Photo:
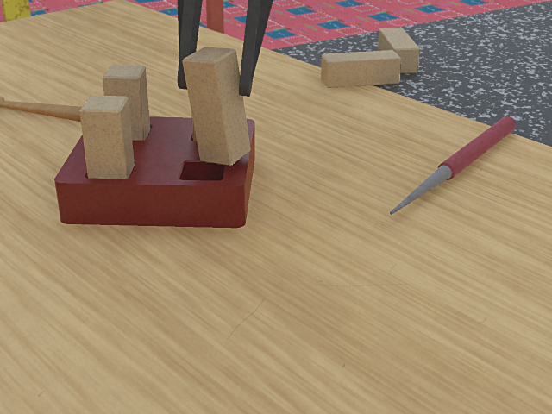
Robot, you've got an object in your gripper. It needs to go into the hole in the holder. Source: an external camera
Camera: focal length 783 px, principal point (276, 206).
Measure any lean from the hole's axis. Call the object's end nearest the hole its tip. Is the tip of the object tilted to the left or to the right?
The tip is tilted to the right.

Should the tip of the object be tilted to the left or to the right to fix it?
The tip should be tilted to the left.

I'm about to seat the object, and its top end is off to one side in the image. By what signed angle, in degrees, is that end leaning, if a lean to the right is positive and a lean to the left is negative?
-7°

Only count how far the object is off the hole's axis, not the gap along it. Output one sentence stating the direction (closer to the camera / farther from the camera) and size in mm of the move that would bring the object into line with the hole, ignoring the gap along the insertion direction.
Move it 10 mm closer to the camera.

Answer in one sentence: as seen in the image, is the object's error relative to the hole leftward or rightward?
Its error is rightward.

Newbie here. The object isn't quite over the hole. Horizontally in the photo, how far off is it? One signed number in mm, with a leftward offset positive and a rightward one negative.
-11 mm

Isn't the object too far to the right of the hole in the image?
Yes

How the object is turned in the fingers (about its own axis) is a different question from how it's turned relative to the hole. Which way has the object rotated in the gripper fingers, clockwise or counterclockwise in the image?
Clockwise

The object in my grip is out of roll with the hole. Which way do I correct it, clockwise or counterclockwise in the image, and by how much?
Counterclockwise, by 28°.

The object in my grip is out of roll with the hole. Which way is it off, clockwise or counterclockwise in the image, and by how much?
Clockwise, by 28°.

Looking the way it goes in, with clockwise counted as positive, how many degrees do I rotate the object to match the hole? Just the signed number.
-28
